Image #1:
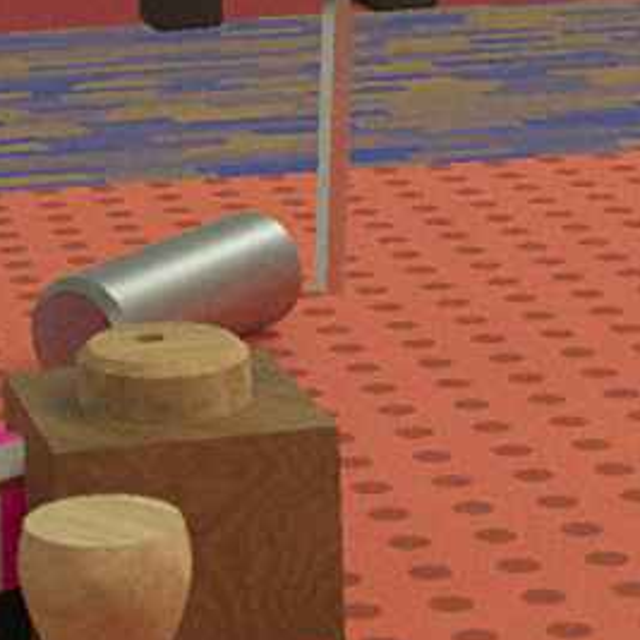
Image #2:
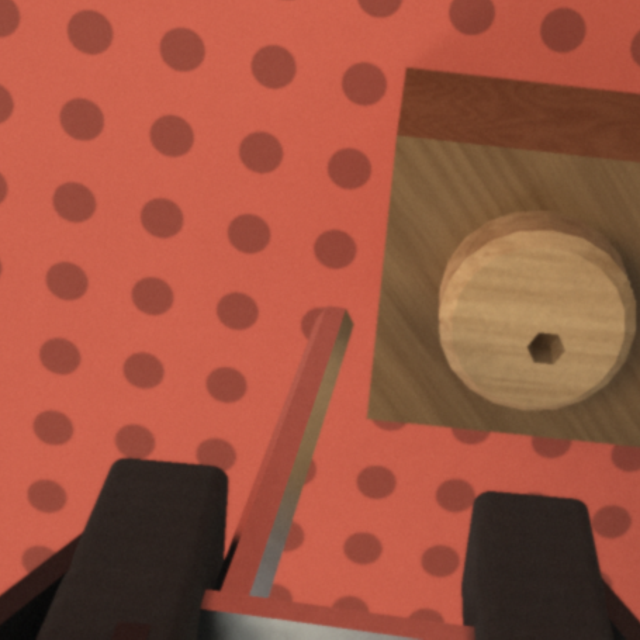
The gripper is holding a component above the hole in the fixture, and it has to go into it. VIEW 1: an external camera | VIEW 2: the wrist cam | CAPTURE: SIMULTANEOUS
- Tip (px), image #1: (329, 291)
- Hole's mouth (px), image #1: (149, 338)
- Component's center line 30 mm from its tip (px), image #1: (336, 77)
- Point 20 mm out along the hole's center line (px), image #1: (143, 195)
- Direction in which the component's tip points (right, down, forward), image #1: [-0.02, 1.00, 0.09]
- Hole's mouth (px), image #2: (546, 348)
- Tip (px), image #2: (335, 320)
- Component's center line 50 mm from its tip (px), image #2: (236, 604)
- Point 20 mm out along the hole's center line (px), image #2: (559, 437)
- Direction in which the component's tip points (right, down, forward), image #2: [0.07, -0.35, 0.93]
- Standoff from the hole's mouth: 5.1 mm
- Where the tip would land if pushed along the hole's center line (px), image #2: (339, 301)
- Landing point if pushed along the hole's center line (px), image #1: (330, 328)

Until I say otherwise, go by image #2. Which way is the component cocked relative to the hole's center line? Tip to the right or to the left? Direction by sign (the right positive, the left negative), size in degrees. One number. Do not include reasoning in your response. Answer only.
+4

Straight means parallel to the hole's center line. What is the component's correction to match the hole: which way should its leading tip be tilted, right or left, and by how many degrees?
Left, 4 degrees

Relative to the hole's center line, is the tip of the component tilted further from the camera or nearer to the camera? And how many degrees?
0 degrees

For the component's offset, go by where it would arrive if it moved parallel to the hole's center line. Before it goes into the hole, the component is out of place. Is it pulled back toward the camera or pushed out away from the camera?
Pulled back

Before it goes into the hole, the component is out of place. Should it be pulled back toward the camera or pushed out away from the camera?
Pushed out

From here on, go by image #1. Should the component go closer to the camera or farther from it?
Closer
